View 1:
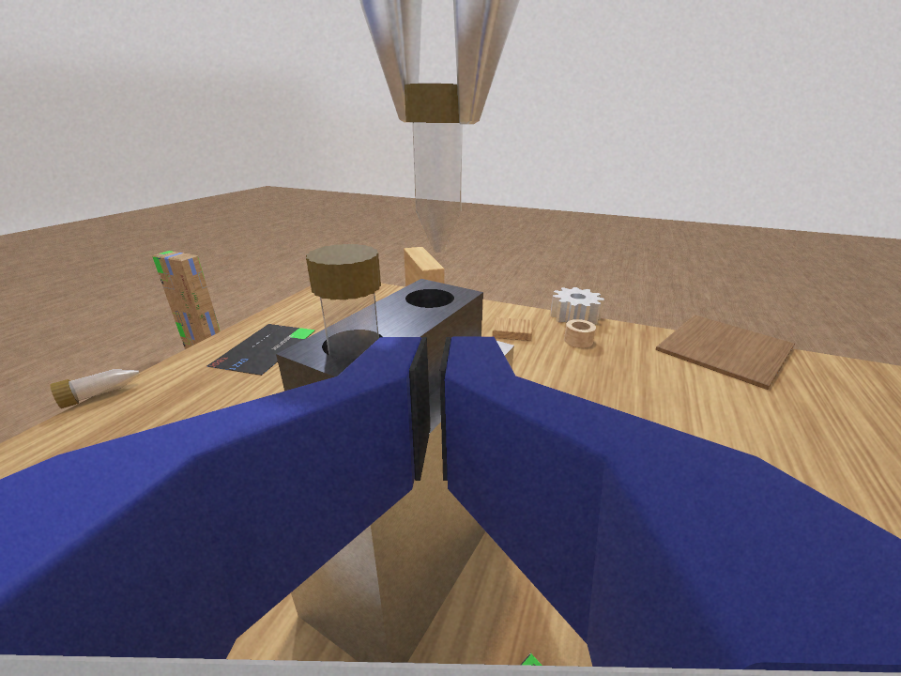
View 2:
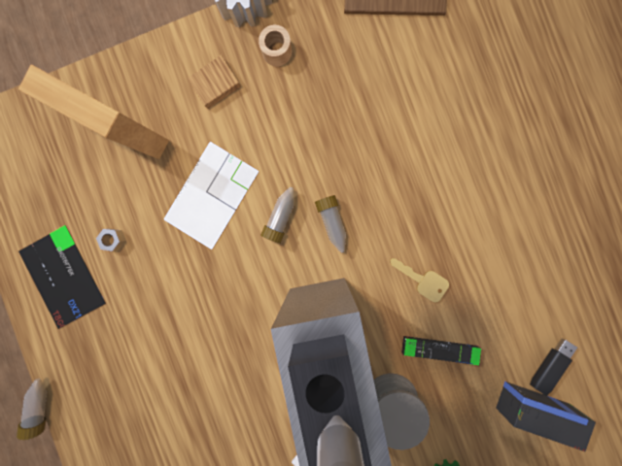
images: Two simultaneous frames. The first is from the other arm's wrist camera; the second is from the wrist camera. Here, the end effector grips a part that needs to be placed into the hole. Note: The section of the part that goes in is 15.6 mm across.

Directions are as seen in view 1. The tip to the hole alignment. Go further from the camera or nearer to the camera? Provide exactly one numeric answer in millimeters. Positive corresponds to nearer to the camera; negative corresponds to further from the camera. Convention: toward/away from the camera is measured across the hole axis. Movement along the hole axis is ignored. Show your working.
View 1: tip at (438, 250), hole at (429, 297)
View 2: tip at (336, 419), hole at (325, 393)
Let g be the gap along the axis, d the offset away from view 1's camera, and s the offset to the right in view 1
s ≈ 3.6 mm
In view 1 it looks 16.7 mm out along the axis: 0.92 g + 0.38 d = 16.7
In view 2 it looks 9.4 mm out along the axis: 0.51 g - 0.63 d - 0.59 s = 9.4
Solving: g = 19.3 mm, d = -2.7 mm
Answer: -2.7
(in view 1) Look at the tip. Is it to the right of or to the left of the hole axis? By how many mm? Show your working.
Tip at (438, 250), hole at (429, 297)
Gap along the axis ≈ 19.3 mm
Pushed straight in, it lands at (439, 300)
Its miss has a component of 9.4 px to the right
Scale that way ≈ 2.6 px/mm
Offset = 9.4 / 2.6 = 3.6 mm
Answer: 3.6 mm right
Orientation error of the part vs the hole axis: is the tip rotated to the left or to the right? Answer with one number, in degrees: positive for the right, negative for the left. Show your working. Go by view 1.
Tip at (438, 250)
50 mm back along its center line: (437, 87)
If it were straight, that would be at (437, 87)
The difference has a component of 0.0 px to the right
At about 3.32 px/mm, that's 0.0 / 3.32 = 0.0 mm
Its rear end leans asin(0.0 / 50) = 0° that way
Answer: 0
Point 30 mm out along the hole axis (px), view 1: (428, 218)
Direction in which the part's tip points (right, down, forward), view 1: [-0.01, 0.87, 0.49]
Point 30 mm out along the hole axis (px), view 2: (326, 440)
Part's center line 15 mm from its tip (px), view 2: (338, 447)
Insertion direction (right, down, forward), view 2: [0.04, 0.00, 1.00]
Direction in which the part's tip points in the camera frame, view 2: [0.04, 0.00, 1.00]
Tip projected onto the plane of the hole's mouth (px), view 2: (334, 392)
